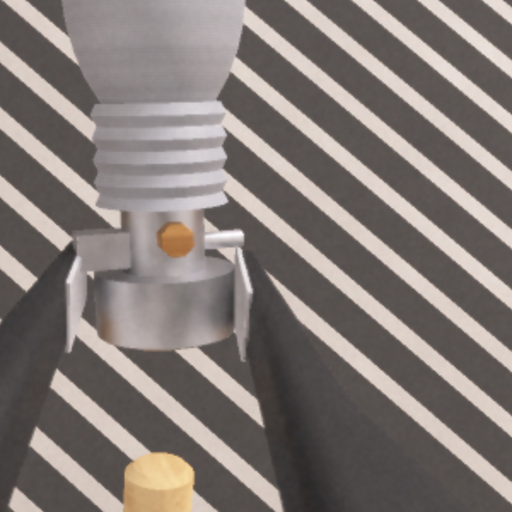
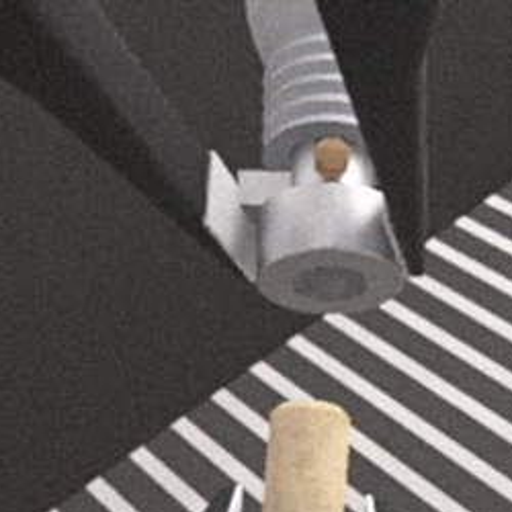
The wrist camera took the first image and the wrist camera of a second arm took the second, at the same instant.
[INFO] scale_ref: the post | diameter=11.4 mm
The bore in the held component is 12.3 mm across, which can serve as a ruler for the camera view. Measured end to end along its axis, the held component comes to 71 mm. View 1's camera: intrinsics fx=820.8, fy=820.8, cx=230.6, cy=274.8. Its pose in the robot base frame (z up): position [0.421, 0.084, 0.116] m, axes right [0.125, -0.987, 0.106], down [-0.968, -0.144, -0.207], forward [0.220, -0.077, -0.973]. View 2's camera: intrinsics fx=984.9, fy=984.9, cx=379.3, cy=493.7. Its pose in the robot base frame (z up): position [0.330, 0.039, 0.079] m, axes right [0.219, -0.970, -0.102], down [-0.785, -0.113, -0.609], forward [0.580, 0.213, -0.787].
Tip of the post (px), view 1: (160,465)
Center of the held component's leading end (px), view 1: (166,330)
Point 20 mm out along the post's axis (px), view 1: (166,350)
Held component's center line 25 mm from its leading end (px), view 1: (161,178)
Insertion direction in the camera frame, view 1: [-0.07, 0.97, 0.25]
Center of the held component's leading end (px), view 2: (330,284)
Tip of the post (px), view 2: (311,408)
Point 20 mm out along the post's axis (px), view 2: (321,277)
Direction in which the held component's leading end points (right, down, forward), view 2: [0.02, 0.97, -0.23]
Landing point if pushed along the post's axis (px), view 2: (319,419)
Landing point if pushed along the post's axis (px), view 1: (160,448)

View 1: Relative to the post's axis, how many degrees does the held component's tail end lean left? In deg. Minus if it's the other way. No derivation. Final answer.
5

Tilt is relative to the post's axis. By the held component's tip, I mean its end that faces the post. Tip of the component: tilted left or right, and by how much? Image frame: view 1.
Right by 5°

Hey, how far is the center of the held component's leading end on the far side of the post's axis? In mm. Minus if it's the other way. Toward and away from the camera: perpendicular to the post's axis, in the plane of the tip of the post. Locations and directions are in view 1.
6

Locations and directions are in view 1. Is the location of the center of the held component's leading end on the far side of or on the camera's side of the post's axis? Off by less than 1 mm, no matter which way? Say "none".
Far side

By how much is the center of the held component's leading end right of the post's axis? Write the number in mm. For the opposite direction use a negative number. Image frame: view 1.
0

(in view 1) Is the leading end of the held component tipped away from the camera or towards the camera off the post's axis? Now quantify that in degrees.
2° towards

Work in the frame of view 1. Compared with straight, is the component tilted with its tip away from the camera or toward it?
It's tilted with its tip toward the camera.

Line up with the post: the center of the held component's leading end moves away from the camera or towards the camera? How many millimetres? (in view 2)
6 mm towards

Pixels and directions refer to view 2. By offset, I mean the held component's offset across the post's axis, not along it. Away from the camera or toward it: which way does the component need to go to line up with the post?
toward
